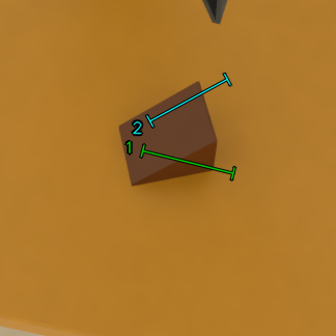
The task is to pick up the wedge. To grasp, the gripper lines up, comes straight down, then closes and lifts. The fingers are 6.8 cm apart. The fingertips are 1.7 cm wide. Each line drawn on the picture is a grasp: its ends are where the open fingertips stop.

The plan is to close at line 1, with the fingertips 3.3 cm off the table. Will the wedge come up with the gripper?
No
